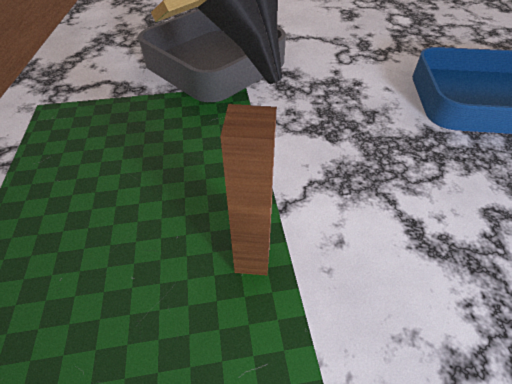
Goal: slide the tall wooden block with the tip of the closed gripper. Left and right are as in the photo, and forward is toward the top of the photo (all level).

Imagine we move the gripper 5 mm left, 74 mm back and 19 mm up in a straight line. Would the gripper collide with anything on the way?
No.
